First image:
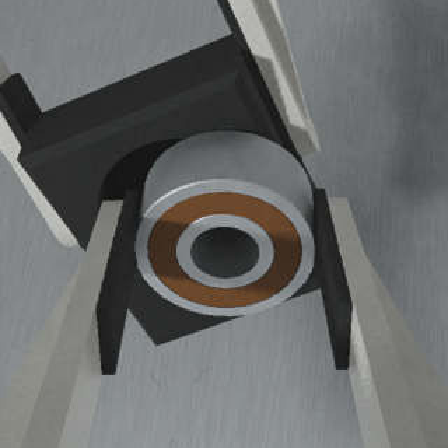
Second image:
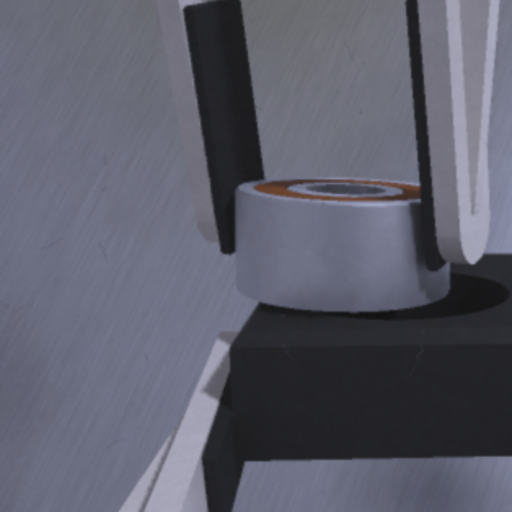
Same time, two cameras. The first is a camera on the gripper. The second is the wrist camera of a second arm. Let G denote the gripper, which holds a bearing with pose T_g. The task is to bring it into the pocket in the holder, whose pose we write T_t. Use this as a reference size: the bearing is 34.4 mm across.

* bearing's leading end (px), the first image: (228, 200)
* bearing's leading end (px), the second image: (343, 286)
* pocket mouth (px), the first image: (183, 209)
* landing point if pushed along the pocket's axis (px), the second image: (343, 291)
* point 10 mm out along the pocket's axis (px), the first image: (181, 240)
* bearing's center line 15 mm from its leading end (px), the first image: (225, 249)
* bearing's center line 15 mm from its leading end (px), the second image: (345, 194)
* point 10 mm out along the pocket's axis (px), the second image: (401, 231)
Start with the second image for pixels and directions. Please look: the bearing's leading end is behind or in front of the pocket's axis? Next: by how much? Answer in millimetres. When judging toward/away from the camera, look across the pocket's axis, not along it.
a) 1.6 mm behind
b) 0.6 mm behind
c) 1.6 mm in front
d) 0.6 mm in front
a
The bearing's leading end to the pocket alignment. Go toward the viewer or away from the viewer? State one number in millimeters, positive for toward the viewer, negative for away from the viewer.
1.6
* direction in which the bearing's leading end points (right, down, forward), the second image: [-0.04, 0.98, 0.18]
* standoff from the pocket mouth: 0.9 mm
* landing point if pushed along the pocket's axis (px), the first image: (228, 197)
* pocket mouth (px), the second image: (402, 292)
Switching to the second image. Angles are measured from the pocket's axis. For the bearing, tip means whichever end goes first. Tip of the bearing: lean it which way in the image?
Right
